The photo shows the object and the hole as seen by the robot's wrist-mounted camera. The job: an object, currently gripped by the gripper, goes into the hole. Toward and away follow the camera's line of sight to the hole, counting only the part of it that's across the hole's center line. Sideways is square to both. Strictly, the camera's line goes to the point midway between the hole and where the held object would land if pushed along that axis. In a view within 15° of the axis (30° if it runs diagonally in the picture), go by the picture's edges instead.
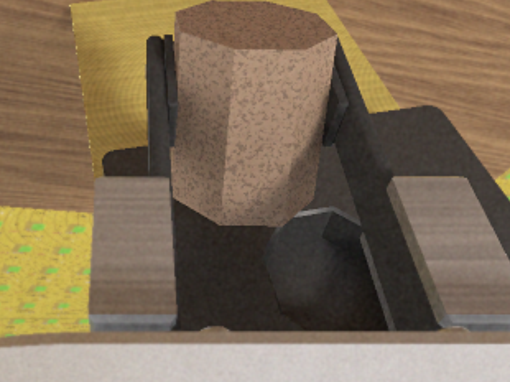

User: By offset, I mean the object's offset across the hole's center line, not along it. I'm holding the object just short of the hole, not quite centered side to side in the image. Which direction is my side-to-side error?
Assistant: Leftward.

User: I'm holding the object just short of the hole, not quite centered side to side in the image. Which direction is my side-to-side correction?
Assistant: Rightward.

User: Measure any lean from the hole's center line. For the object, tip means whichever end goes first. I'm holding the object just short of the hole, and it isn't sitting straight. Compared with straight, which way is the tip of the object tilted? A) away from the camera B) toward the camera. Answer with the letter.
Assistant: B

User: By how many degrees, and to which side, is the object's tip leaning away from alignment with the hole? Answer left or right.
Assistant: 10 degrees, right

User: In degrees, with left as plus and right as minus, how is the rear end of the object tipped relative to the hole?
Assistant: +10°
